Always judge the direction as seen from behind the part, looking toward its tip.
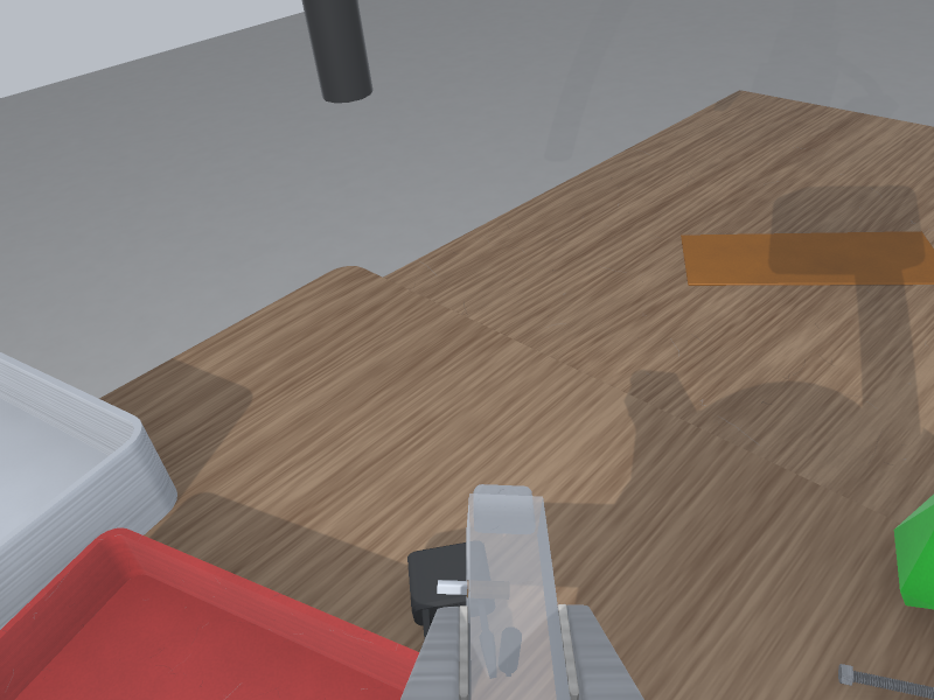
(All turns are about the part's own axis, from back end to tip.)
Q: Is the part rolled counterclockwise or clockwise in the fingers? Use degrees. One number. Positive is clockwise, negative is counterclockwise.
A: 5
